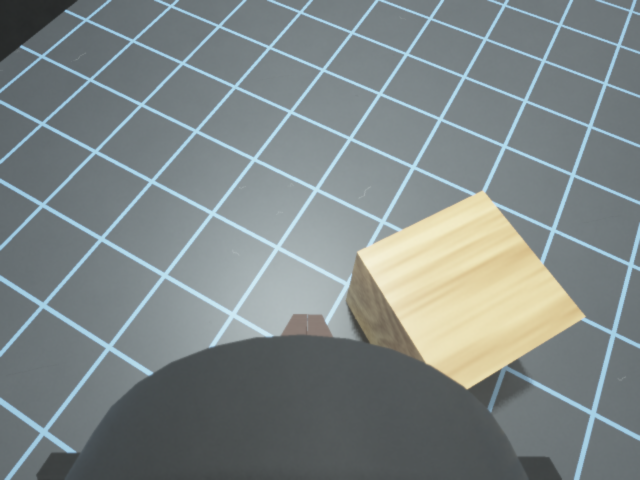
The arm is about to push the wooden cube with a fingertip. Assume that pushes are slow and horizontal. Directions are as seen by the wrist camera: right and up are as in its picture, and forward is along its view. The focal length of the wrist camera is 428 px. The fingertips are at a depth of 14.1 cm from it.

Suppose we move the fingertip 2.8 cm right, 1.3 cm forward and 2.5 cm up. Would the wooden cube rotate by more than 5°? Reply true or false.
true

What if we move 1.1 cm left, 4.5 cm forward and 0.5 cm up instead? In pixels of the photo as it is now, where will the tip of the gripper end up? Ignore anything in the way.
(285, 297)

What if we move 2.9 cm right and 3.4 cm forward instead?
(381, 313)

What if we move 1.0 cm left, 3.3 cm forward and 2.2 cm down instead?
(285, 367)
